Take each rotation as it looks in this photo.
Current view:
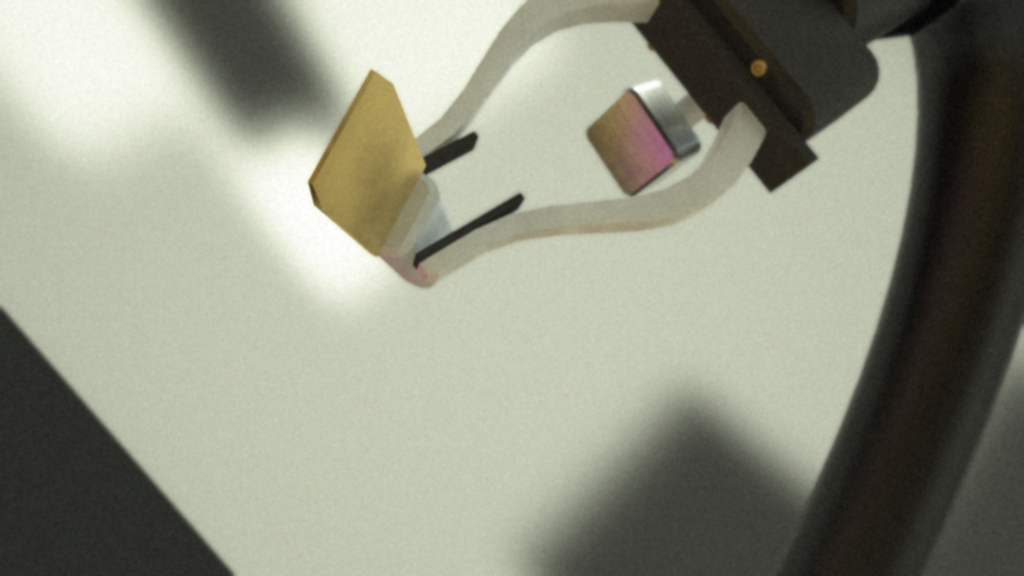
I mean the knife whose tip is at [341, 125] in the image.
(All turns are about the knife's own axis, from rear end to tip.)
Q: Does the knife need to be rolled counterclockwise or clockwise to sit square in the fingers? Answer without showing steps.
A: clockwise
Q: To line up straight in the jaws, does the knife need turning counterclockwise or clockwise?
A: clockwise
